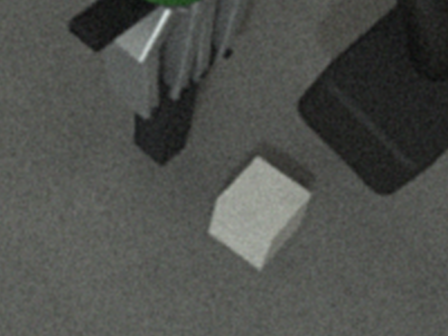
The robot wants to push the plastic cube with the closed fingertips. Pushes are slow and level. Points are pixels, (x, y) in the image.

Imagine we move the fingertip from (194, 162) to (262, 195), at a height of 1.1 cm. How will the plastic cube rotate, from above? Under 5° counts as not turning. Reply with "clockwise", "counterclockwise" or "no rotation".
clockwise
